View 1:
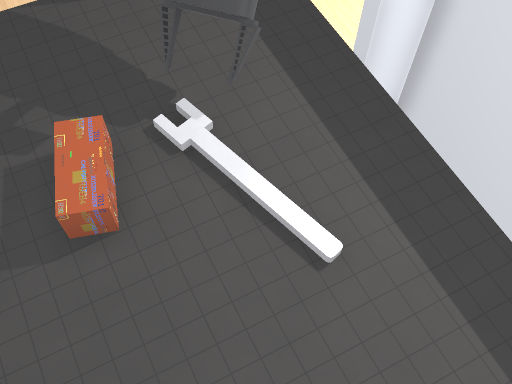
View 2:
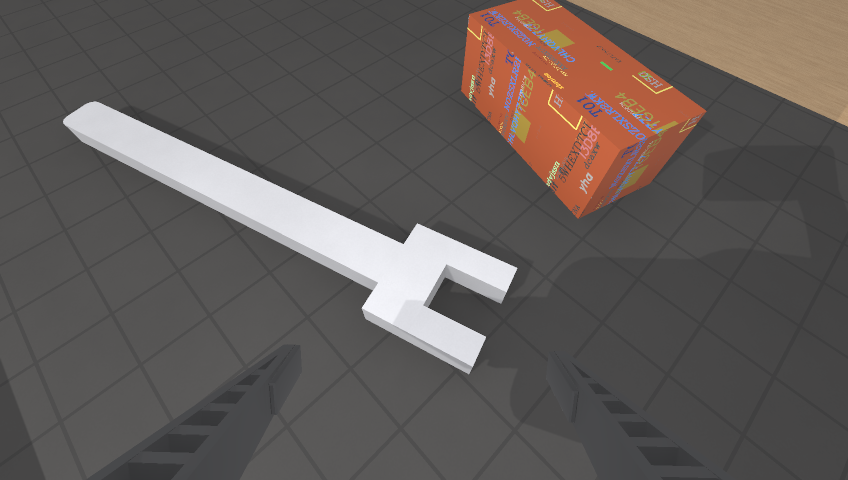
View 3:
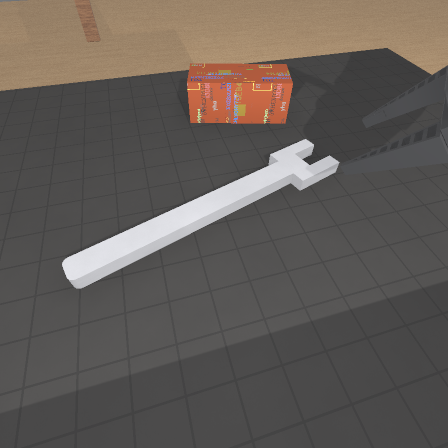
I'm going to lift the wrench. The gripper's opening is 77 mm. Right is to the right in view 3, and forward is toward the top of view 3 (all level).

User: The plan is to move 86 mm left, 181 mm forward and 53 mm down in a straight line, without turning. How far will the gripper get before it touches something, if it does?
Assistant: About 136 mm
